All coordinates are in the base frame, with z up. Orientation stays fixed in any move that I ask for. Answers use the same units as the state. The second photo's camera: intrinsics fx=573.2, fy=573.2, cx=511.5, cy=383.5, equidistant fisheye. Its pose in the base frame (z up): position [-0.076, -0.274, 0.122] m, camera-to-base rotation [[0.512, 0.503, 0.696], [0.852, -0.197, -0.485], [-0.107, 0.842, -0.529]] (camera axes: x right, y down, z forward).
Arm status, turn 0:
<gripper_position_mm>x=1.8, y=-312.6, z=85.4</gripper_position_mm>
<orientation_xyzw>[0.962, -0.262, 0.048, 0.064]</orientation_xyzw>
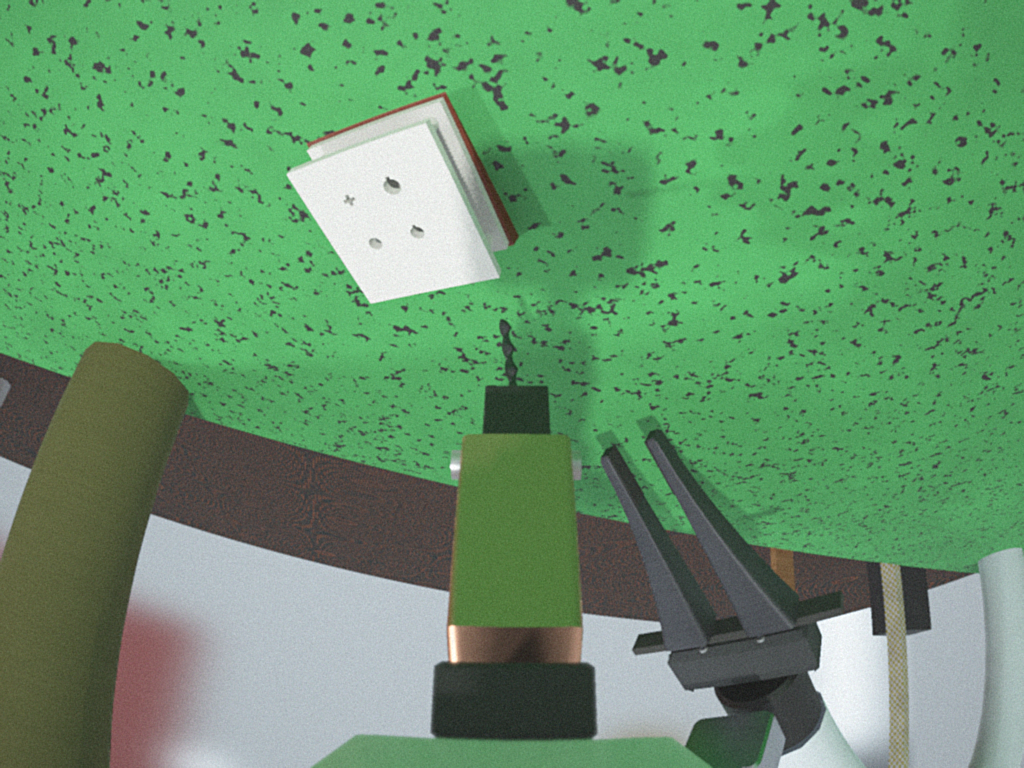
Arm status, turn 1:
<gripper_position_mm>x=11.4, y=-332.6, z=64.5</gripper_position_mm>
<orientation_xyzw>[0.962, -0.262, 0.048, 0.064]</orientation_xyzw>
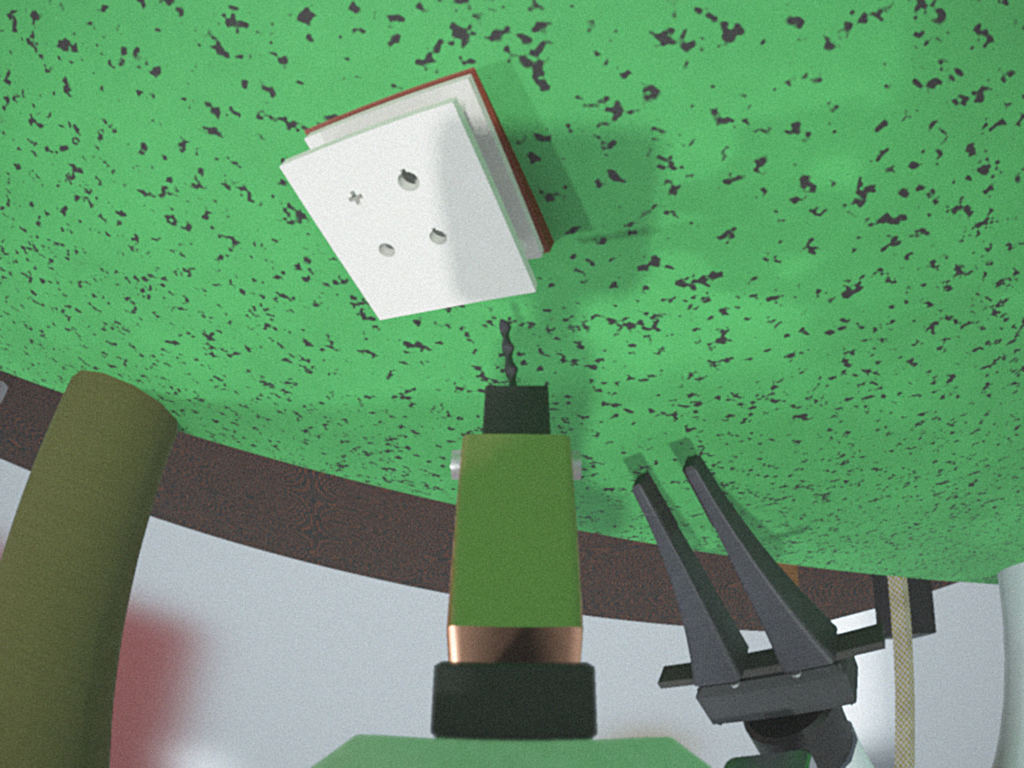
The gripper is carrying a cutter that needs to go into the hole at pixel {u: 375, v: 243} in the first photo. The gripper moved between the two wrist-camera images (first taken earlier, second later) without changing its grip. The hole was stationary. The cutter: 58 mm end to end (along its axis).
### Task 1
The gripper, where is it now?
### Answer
x=11.4, y=-332.6, z=64.5
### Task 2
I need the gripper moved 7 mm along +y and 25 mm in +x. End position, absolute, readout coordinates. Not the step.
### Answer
x=36.4, y=-325.6, z=64.5
